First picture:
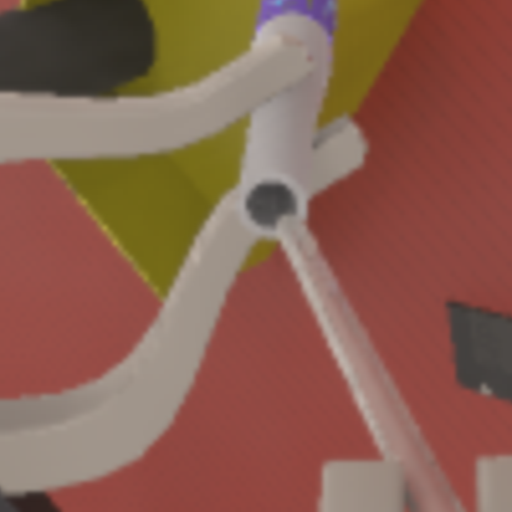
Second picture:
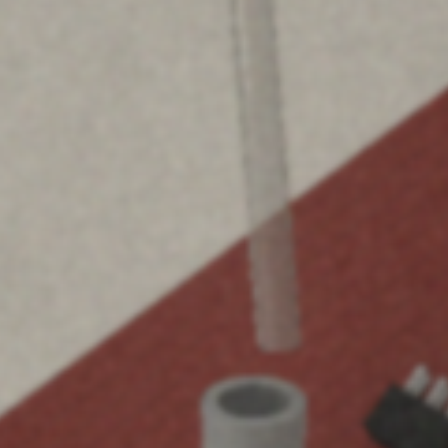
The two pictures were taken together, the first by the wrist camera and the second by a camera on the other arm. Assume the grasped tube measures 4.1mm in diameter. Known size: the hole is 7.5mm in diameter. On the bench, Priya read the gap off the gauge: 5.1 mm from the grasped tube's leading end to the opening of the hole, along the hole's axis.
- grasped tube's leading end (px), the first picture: (290, 227)
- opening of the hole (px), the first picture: (272, 205)
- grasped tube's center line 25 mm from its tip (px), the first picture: (312, 270)
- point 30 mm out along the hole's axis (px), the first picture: (259, 295)
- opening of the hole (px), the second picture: (253, 400)
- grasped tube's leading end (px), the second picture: (279, 346)
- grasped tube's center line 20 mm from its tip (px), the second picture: (262, 138)
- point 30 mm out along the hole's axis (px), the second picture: (250, 99)
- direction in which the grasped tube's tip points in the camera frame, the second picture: [0.09, 0.95, 0.29]
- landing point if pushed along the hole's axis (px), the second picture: (279, 391)
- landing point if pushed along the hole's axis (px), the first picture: (292, 213)
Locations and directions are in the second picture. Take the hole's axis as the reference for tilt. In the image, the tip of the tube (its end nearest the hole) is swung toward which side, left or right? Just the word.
right
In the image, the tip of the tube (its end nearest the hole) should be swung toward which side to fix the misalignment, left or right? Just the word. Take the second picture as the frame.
left
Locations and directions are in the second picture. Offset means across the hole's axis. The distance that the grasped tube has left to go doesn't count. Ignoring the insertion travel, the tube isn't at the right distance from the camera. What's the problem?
It's too far from the camera.
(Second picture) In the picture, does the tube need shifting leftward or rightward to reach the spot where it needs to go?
It needs shifting leftward.
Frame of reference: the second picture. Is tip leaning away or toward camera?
toward
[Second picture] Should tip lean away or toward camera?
away
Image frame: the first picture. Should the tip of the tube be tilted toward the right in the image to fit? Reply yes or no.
yes
